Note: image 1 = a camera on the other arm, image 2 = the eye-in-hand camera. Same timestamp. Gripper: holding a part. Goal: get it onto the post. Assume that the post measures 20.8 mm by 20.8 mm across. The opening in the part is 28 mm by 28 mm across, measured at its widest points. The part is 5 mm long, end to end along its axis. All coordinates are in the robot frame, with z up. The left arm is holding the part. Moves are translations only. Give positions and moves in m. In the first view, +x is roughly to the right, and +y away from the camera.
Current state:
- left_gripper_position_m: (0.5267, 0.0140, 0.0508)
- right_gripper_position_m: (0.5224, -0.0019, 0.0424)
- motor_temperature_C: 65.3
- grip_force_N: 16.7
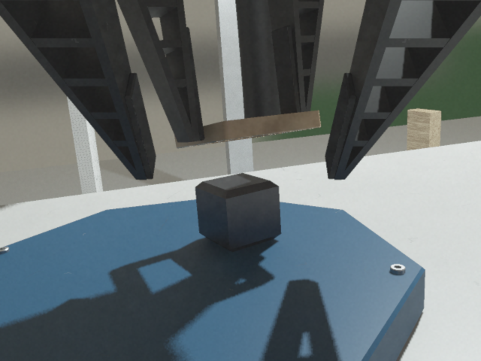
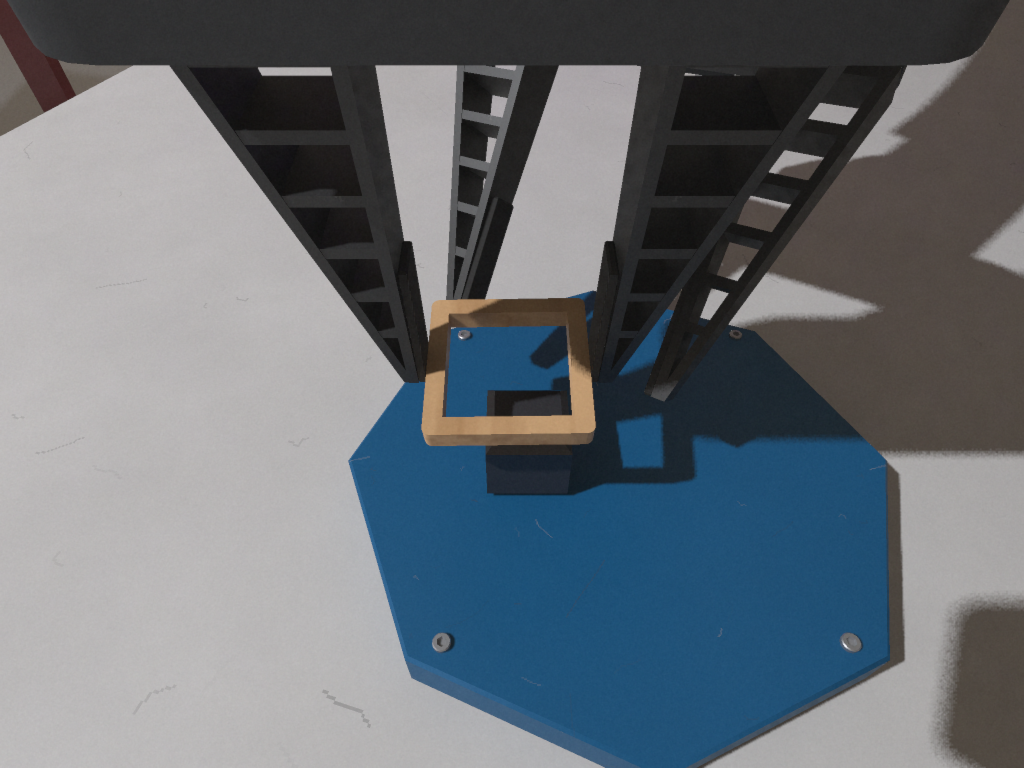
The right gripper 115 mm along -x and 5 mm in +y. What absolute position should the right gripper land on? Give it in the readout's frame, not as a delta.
(0.4074, 0.0031, 0.0424)
